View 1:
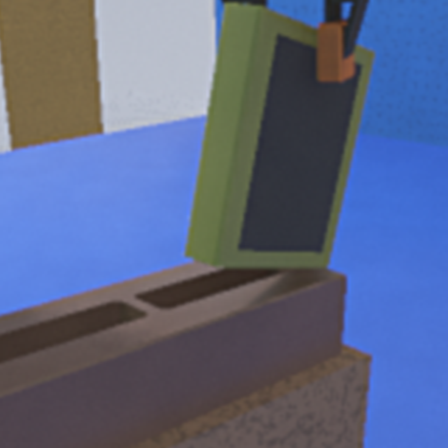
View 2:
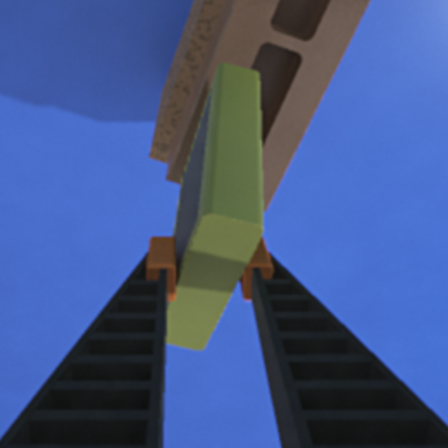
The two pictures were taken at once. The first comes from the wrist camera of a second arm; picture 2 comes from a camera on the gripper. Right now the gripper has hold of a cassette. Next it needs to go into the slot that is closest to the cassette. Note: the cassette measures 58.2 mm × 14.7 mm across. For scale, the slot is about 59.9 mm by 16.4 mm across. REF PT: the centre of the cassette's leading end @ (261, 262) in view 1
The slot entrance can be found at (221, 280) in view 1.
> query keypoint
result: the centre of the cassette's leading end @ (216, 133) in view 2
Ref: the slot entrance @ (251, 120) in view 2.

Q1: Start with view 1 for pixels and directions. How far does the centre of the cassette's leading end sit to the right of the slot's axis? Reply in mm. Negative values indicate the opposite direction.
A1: +13
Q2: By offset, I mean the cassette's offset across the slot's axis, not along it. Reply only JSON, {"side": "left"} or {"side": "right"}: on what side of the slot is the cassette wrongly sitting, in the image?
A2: {"side": "right"}
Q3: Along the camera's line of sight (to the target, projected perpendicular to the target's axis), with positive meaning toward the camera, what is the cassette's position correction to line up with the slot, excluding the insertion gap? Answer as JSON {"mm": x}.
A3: {"mm": -5}
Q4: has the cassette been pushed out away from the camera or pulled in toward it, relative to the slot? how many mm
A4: pulled in toward the camera, 5 mm
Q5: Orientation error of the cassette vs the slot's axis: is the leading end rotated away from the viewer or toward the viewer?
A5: toward
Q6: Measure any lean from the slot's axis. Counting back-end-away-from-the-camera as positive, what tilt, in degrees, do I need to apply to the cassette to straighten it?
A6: -10 degrees
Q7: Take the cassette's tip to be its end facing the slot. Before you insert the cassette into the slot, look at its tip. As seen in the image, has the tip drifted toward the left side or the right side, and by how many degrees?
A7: The left side, 10 degrees
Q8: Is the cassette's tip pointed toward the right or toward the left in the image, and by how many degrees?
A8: Toward the left, 10°
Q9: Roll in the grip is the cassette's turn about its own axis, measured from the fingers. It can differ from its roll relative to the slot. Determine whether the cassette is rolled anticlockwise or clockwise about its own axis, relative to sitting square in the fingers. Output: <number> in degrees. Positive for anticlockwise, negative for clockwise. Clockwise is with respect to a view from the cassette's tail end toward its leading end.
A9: -14
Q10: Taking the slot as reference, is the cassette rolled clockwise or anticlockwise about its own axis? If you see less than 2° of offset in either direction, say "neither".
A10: anticlockwise
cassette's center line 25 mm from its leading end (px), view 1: (276, 181)
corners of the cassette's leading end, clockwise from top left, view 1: (180, 255), (297, 257), (331, 267), (217, 268)
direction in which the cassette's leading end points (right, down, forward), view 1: [-0.20, 0.94, 0.29]
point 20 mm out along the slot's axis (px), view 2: (257, 143)
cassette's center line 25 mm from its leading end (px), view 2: (212, 179)
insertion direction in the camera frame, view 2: [0.06, -0.41, 0.91]
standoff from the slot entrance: 8 mm
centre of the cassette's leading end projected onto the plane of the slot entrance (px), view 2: (216, 124)
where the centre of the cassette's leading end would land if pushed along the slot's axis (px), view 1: (260, 286)
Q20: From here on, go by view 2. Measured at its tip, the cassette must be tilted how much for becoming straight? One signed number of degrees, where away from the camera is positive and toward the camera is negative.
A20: +13°
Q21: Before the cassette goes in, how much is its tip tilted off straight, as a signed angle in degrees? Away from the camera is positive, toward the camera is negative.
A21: -13°
